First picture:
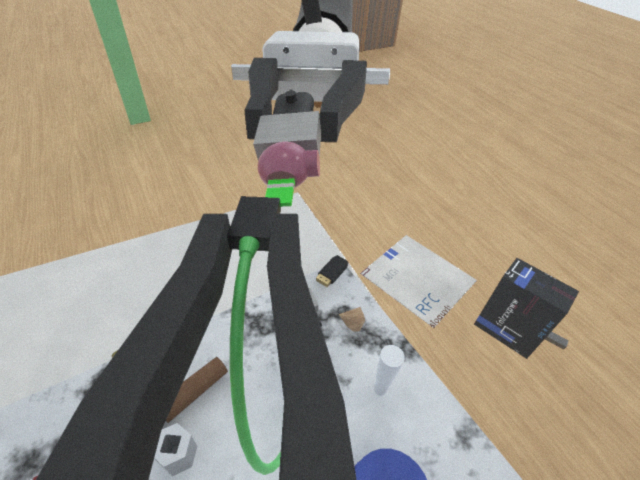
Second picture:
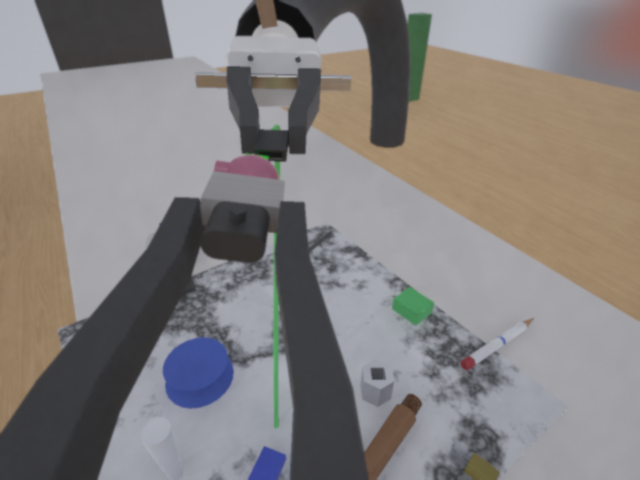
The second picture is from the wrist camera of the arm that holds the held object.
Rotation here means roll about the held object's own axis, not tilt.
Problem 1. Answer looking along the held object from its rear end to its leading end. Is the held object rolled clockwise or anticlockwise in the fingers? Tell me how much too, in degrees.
Clockwise, 7°
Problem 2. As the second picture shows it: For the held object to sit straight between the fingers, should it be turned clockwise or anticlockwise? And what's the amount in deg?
Anticlockwise, 7°
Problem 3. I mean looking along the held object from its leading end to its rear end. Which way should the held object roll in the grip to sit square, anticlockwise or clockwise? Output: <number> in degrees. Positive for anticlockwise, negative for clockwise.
-7
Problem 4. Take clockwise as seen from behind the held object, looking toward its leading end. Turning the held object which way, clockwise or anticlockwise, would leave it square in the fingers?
Anticlockwise
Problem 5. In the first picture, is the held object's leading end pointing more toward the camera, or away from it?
Toward
